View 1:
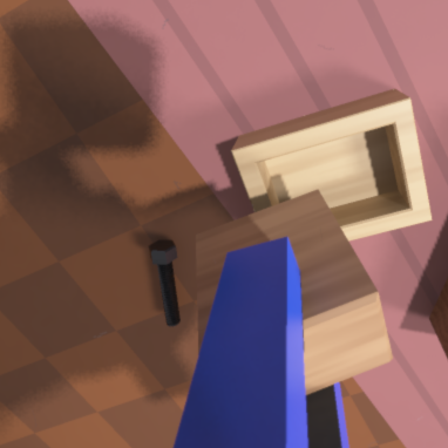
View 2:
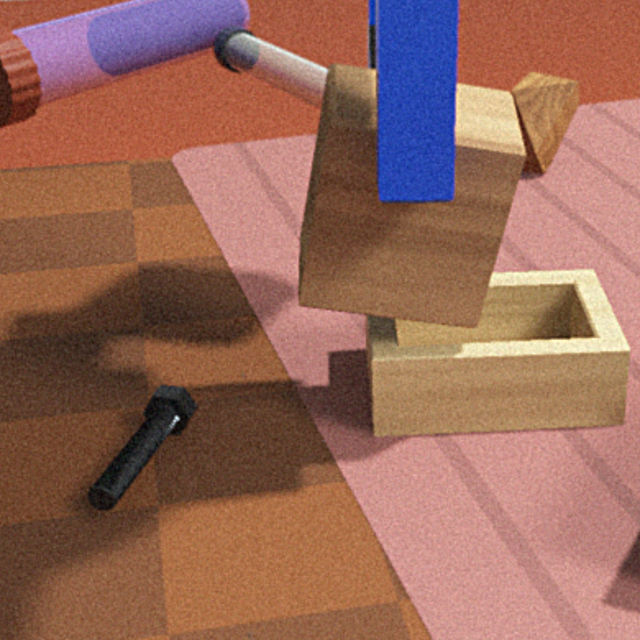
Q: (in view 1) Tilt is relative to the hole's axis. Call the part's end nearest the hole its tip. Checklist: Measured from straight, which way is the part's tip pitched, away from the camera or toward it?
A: The tip is pitched 8° toward the camera.
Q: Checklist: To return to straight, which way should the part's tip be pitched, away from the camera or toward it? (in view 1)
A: The tip should be pitched 8° away from the camera.
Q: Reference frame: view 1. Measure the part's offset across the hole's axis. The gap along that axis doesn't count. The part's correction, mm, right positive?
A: 21.3 mm
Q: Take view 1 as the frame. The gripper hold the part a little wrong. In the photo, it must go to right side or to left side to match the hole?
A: Right side
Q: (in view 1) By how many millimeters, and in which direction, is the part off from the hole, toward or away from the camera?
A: 12.4 mm away from the camera
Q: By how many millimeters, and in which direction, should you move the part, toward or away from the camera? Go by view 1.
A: 12.4 mm toward the camera
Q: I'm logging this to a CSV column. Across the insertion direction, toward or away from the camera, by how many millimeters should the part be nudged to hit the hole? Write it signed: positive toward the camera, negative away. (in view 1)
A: 12.4
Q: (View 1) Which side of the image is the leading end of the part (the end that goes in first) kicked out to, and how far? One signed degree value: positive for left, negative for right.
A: 13°
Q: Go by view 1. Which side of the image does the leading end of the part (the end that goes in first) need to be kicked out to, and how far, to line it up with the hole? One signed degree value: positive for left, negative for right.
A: -13°
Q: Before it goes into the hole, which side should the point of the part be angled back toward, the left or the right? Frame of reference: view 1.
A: It should be angled back toward the right.
